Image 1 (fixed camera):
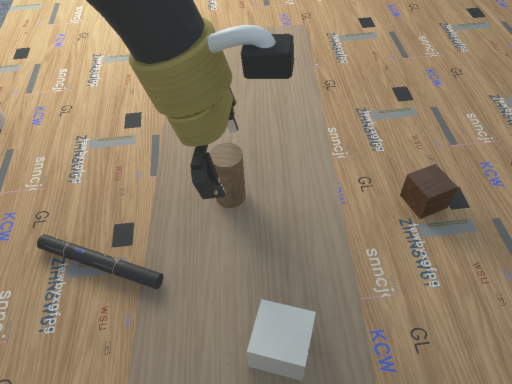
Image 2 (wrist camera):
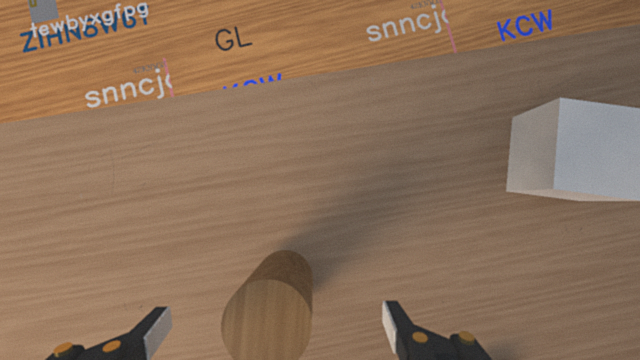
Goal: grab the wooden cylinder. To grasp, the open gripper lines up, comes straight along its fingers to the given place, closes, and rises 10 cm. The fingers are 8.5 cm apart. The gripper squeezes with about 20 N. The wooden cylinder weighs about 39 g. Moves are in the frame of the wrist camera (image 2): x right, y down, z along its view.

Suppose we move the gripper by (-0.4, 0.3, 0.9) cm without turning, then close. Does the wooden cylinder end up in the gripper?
Yes
